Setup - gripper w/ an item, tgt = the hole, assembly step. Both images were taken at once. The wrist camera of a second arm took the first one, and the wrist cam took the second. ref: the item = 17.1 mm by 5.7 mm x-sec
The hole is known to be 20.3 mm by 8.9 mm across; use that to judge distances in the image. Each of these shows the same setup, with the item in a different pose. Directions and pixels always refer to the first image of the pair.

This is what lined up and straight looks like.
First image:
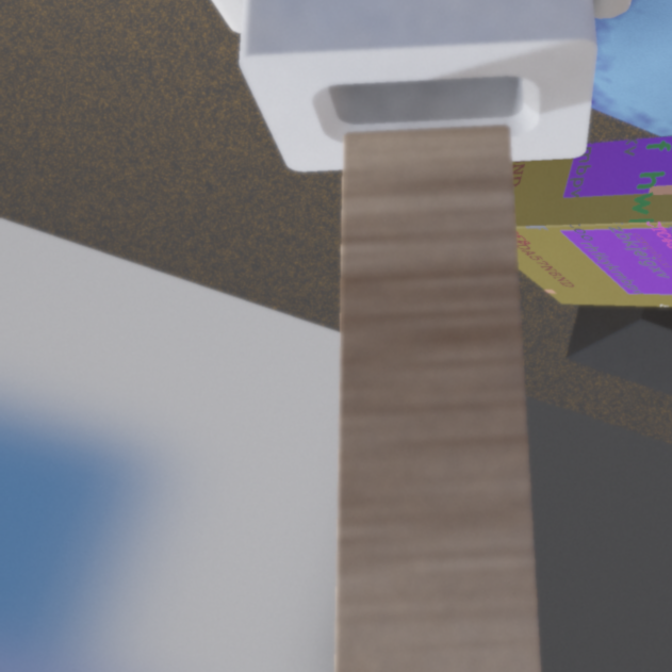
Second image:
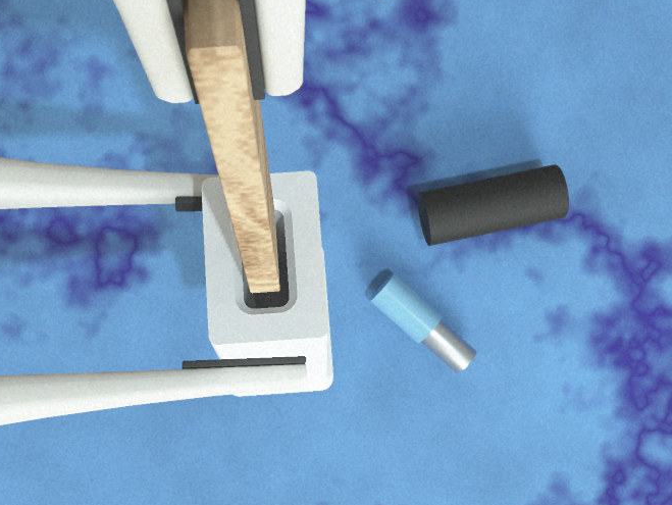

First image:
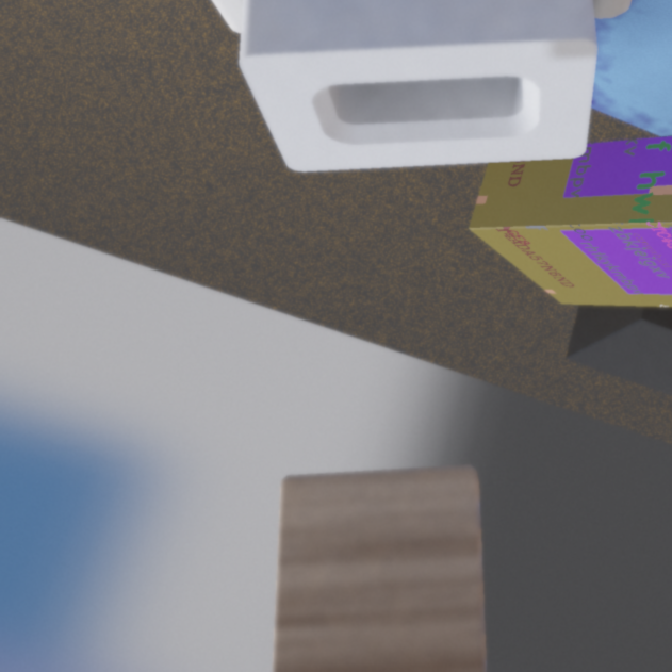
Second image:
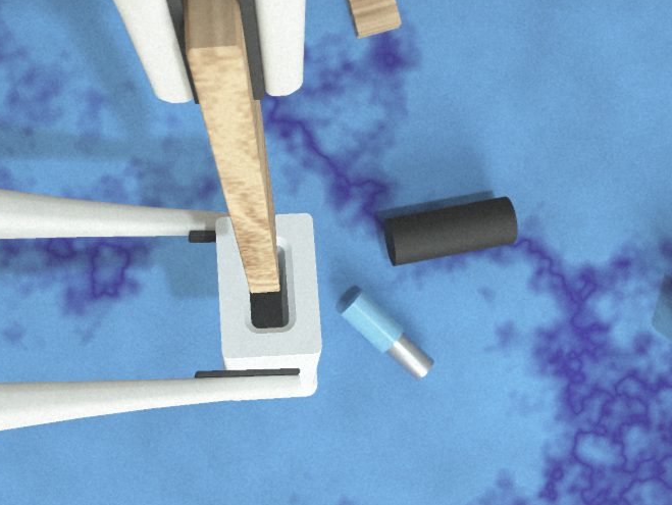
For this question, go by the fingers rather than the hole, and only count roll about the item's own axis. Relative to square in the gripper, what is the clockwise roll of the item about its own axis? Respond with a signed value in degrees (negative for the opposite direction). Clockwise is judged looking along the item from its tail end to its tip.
0.0
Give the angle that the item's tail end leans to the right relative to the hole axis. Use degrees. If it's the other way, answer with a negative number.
0.0
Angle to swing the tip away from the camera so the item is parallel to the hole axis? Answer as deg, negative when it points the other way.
-3.5
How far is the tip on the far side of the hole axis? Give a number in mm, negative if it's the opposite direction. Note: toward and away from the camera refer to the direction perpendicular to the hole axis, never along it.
-1
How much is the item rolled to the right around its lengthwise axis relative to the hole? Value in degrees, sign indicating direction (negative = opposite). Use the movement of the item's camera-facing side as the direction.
0.0
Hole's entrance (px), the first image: [428, 112]
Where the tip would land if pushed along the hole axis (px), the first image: [382, 106]
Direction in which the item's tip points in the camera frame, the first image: [-0.05, -0.91, 0.42]

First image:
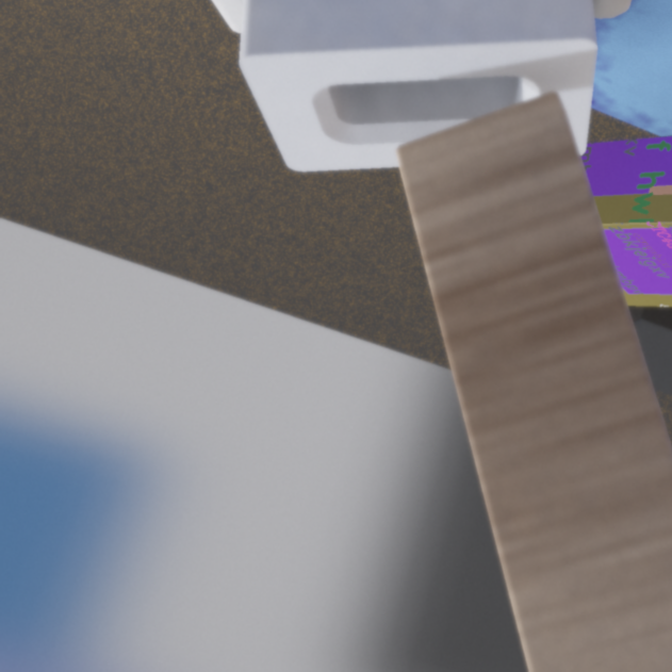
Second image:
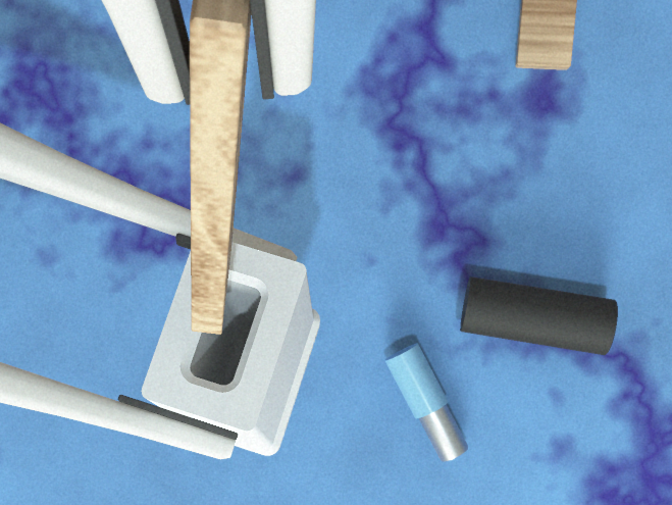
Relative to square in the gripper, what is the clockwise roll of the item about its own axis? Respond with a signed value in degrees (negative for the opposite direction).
8.2
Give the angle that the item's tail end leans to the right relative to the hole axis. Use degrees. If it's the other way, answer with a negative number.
12.5
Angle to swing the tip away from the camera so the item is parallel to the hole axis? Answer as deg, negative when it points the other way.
4.7
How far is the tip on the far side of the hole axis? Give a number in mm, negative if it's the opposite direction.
-4
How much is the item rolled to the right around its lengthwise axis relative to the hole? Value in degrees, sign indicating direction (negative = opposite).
-13.3
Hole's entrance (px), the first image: [428, 112]
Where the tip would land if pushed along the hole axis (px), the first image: [479, 88]
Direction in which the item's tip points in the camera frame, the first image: [-0.26, -0.93, 0.27]

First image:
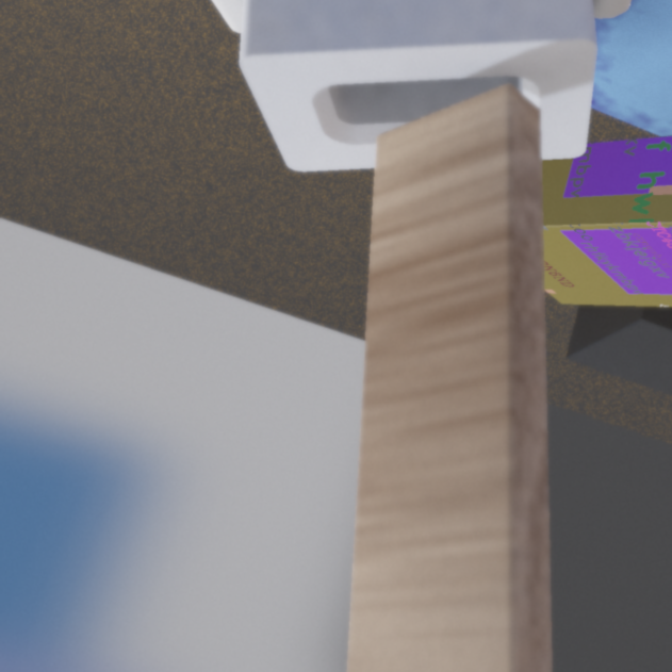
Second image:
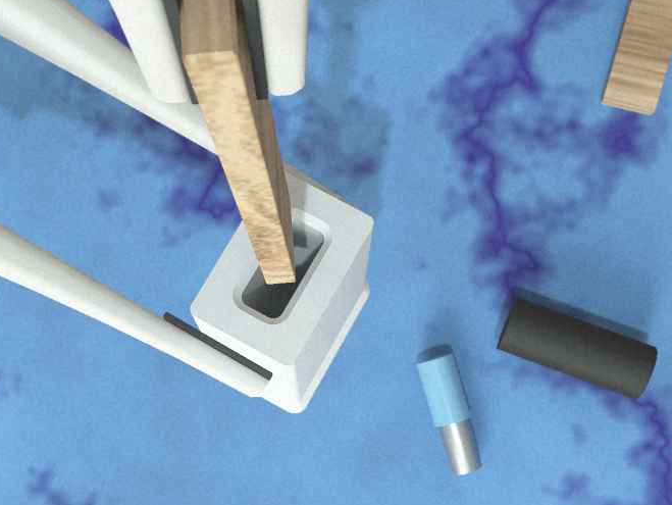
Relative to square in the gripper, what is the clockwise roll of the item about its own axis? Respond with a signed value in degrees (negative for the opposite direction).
0.0
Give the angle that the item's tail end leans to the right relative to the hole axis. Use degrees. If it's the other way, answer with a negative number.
-2.6
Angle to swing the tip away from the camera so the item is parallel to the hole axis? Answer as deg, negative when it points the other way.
-1.1
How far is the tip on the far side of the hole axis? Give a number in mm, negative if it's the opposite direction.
-3
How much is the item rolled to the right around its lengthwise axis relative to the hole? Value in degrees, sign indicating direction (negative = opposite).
-33.3
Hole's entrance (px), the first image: [428, 112]
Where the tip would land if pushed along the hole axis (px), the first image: [456, 97]
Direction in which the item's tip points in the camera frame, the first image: [-0.01, -0.92, 0.38]
